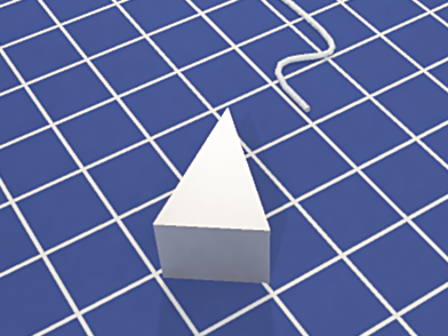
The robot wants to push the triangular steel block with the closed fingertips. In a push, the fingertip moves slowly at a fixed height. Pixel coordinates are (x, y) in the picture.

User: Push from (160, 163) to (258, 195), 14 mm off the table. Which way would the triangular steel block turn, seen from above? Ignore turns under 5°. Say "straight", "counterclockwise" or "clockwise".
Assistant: clockwise
